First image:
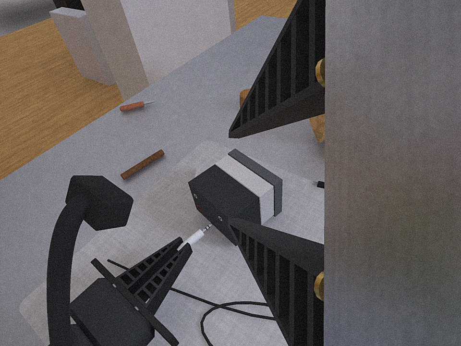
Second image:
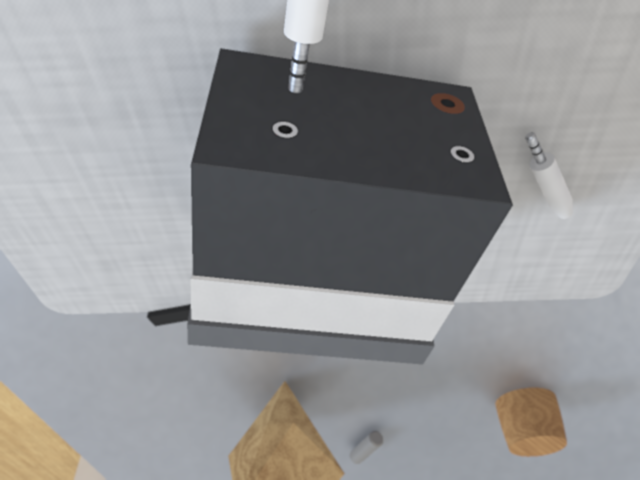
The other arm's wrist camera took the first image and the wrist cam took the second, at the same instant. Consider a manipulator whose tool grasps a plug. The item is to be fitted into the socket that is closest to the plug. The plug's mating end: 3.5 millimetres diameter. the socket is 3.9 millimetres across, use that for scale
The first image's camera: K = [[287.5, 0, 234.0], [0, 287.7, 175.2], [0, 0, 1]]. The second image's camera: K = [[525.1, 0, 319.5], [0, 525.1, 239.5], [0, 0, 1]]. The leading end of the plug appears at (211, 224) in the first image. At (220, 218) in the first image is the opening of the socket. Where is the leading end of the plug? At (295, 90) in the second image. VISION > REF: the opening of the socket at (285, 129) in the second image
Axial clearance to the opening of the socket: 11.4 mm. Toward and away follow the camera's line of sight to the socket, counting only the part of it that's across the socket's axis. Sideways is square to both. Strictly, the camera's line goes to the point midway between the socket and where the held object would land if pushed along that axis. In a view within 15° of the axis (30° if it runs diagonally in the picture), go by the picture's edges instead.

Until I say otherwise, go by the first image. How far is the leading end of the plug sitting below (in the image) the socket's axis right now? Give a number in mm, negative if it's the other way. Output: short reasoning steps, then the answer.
Tip at (211, 224), socket at (220, 218)
Gap along the axis ≈ 11.4 mm
Pushed straight in, it lands at (219, 218)
Its miss has a component of 0.6 px up in the image
Scale that way ≈ 0.9 px/mm
Offset = 0.6 / 0.9 = 0.7 mm
Answer: -0.7

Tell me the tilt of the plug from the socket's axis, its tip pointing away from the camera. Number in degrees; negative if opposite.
-1
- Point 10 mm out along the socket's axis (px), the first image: (213, 223)
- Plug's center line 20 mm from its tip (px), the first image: (197, 235)
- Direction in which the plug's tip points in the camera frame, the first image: [0.73, -0.56, 0.39]
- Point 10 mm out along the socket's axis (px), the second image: (290, 95)
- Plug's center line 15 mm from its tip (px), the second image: (303, 29)
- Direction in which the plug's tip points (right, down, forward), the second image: [-0.16, 0.68, 0.71]
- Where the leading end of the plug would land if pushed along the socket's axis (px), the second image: (289, 129)

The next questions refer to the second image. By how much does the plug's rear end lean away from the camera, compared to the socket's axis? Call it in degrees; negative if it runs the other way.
2
